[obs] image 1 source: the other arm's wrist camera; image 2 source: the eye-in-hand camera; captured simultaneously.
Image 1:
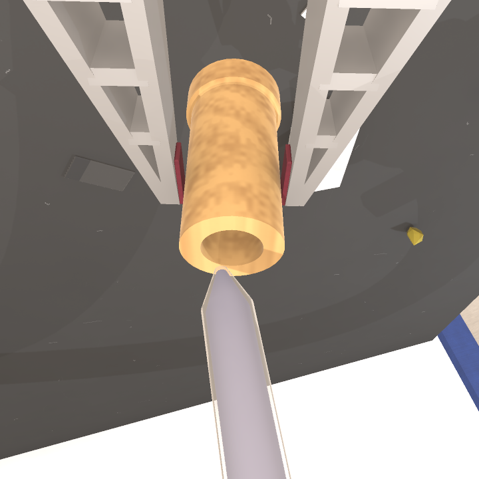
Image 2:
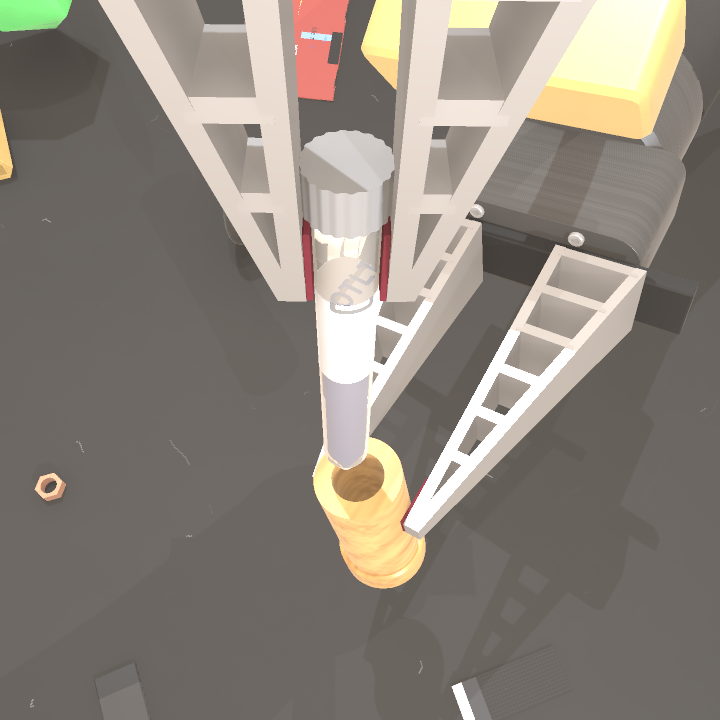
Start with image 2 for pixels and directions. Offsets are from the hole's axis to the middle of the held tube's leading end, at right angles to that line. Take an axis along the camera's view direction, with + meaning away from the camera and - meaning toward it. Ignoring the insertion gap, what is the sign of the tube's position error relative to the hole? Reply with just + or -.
+
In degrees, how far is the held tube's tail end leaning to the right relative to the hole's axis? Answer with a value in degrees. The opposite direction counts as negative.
9
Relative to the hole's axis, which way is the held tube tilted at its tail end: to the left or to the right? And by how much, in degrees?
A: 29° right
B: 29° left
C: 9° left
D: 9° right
D
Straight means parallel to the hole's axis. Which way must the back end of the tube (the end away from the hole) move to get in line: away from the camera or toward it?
Away from the camera
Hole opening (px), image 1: (231, 248)
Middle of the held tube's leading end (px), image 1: (220, 269)
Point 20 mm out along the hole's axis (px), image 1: (230, 335)
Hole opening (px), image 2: (357, 476)
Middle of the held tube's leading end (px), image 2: (346, 465)
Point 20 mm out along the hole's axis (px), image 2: (343, 438)
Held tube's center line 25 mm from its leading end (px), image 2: (346, 415)
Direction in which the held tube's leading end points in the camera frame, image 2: [-0.02, 0.57, 0.82]
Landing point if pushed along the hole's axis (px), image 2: (349, 473)
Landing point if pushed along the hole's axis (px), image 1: (221, 249)
